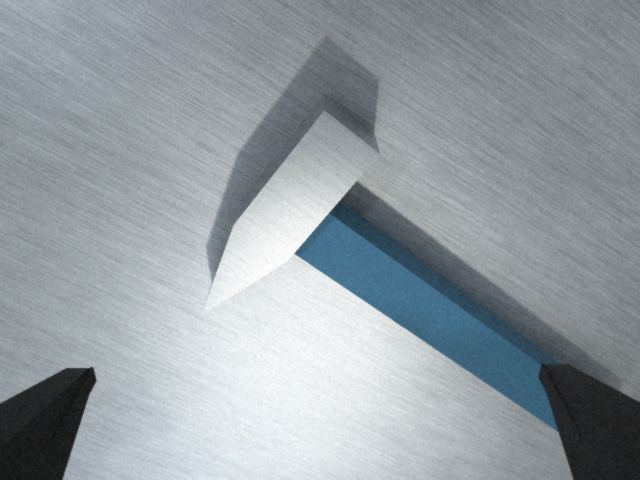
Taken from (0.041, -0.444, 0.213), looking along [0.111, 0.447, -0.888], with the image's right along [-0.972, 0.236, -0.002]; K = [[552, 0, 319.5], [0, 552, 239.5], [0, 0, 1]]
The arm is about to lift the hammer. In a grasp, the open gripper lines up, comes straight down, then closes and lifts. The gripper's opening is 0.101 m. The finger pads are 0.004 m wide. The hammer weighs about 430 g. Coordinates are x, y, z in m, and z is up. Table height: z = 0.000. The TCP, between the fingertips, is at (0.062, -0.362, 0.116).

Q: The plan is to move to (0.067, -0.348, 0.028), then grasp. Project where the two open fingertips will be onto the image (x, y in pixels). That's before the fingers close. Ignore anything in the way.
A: (179, 248) and (445, 245)

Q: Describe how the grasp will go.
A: The fingers miss it, and close on air.

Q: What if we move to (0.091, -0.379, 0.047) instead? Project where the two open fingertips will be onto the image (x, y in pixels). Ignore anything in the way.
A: (66, 210) and (372, 207)

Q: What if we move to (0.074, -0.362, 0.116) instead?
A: (44, 383) and (483, 380)

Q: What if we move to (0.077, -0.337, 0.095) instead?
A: (109, 401) and (466, 399)

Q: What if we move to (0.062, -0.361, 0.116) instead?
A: (96, 375) and (539, 372)

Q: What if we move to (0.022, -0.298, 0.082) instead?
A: (327, 430) and (638, 428)

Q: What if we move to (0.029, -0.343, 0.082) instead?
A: (269, 323) and (618, 320)

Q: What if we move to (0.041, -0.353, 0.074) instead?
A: (223, 287) and (564, 284)
